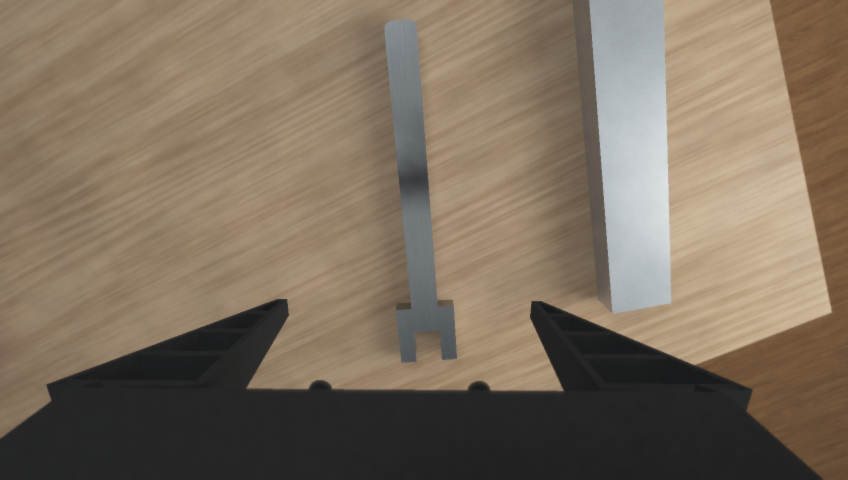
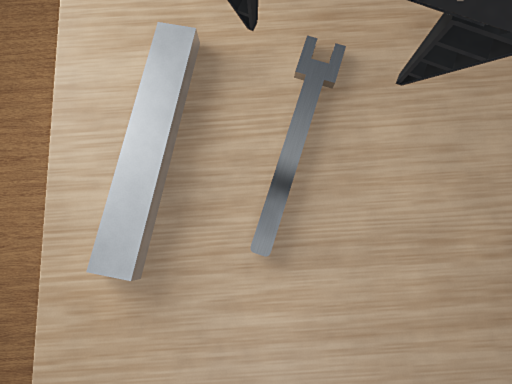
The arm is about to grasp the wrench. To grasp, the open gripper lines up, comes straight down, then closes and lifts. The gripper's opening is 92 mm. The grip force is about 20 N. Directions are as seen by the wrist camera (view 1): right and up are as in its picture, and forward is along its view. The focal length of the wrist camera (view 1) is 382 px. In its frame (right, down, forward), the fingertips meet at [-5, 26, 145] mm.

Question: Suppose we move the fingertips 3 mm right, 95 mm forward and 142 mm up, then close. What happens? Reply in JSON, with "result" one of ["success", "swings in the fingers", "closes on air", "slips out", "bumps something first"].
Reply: {"result": "swings in the fingers"}
